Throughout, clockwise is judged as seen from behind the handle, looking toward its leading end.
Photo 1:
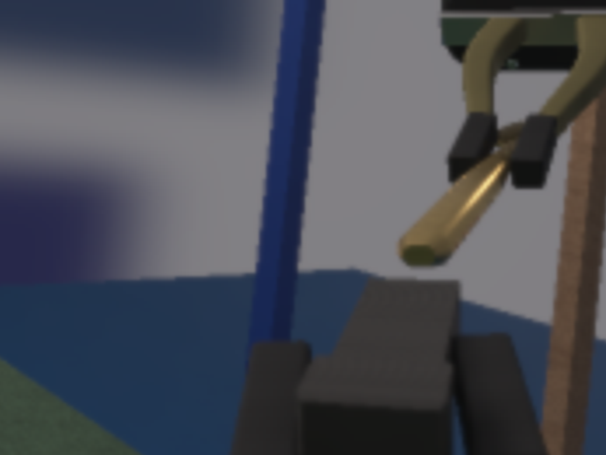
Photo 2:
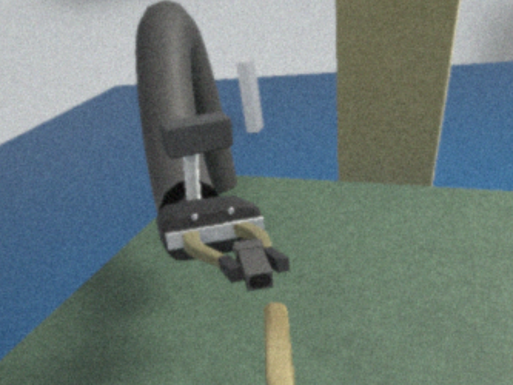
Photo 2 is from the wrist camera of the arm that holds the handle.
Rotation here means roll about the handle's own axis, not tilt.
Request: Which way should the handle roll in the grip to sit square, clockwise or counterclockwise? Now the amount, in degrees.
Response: 9° counterclockwise
